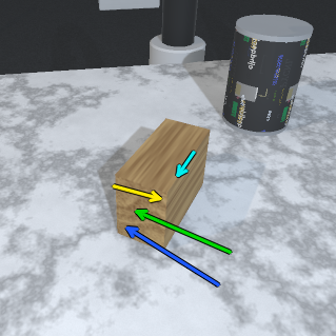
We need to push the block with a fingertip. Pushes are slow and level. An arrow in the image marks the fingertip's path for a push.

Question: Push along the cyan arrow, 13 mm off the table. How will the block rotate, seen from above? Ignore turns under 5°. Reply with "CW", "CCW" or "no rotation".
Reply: no rotation
